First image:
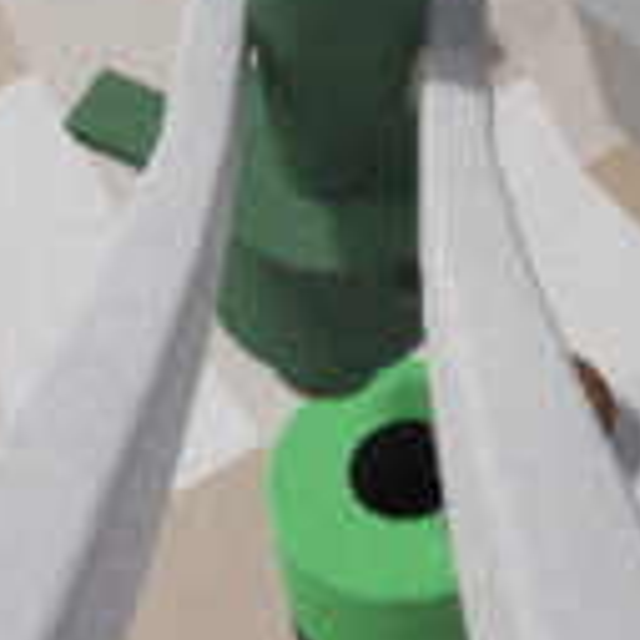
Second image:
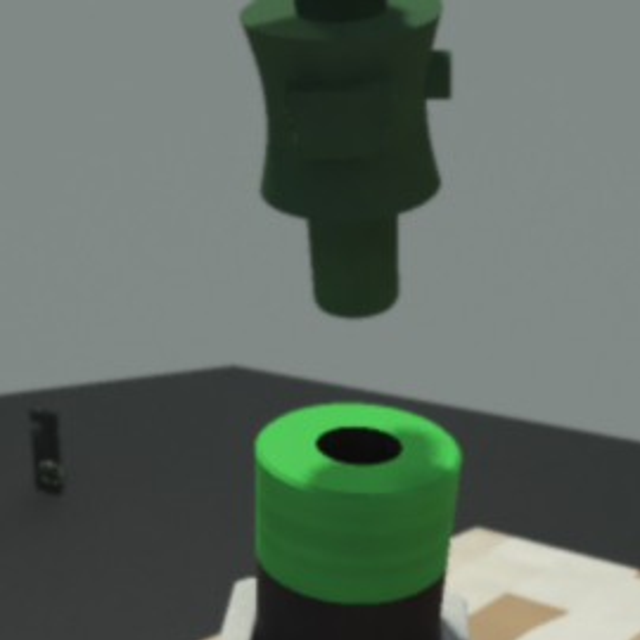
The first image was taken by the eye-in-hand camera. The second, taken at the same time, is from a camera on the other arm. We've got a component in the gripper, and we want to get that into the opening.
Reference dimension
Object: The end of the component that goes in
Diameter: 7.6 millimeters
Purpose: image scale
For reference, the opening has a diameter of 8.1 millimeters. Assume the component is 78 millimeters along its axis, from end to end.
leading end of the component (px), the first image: (327, 349)
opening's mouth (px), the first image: (407, 469)
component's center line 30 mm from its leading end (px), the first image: (336, 76)
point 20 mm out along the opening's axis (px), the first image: (384, 279)
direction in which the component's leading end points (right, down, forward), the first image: [-0.06, 0.63, 0.77]
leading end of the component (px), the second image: (356, 298)
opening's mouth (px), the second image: (359, 445)
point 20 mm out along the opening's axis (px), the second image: (372, 221)
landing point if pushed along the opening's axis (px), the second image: (349, 424)
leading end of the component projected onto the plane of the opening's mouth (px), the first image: (344, 460)

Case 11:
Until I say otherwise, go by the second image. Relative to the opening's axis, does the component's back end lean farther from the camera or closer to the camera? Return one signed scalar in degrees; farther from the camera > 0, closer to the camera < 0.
-10

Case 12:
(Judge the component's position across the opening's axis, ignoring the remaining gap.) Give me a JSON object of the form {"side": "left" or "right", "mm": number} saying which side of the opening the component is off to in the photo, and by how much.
{"side": "left", "mm": 1}

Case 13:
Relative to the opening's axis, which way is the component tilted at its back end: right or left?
left

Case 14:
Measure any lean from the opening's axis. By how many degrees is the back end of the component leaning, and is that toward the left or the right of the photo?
6°, toward the left.

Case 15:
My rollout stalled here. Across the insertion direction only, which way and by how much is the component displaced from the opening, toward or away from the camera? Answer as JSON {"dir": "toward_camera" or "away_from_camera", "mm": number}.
{"dir": "away_from_camera", "mm": 4}

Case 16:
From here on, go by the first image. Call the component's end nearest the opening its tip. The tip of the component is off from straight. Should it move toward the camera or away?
toward

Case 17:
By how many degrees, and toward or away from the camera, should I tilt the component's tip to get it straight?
10 degrees, toward the camera.
